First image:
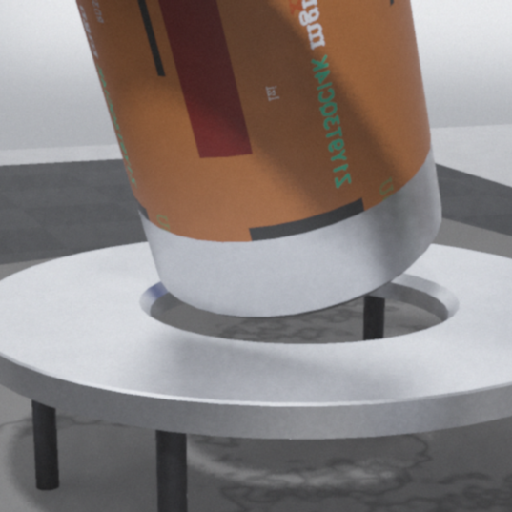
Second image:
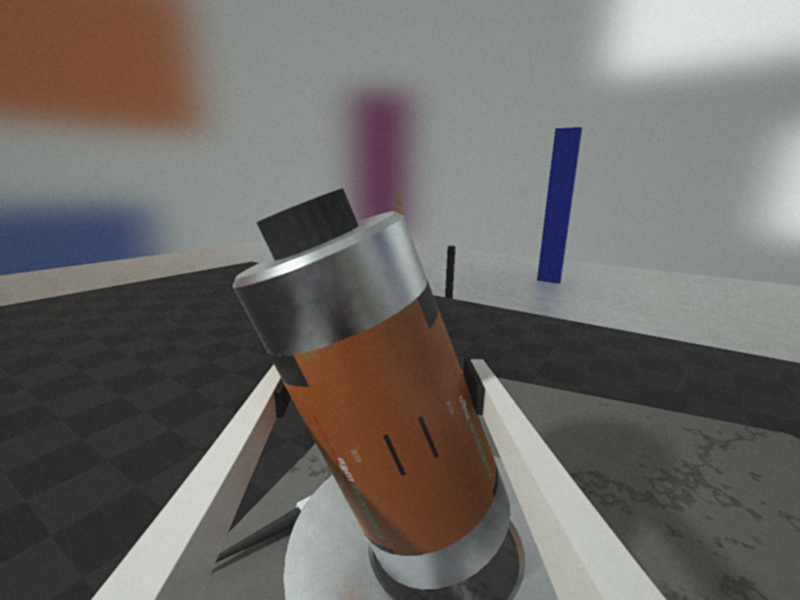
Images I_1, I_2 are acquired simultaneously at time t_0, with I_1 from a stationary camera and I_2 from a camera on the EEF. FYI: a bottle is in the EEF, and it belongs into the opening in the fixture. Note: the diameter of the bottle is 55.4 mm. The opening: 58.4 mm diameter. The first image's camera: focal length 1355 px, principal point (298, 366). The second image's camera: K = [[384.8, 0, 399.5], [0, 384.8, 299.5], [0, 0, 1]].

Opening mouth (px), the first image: (299, 298)
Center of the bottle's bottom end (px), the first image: (298, 240)
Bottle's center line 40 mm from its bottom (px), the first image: (255, 46)
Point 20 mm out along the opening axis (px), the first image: (300, 197)
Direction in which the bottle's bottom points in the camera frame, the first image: [0.19, 0.79, 0.58]
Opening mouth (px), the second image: (444, 540)
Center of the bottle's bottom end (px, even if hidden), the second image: (441, 519)
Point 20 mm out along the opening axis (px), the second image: (447, 500)
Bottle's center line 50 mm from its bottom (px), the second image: (395, 416)
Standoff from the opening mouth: 12.1 mm
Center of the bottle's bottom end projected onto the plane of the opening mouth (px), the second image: (439, 542)
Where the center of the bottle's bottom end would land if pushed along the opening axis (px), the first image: (298, 301)
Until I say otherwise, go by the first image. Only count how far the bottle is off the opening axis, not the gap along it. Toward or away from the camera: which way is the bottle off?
Toward the camera
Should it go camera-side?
No.
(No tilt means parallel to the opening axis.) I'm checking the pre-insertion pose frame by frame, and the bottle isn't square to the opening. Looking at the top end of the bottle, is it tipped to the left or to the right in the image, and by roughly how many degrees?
To the left, about 11°
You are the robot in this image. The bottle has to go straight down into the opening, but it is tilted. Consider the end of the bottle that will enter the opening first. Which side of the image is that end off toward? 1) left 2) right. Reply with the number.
2
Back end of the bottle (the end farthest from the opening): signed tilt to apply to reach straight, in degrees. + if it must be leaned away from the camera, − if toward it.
19°
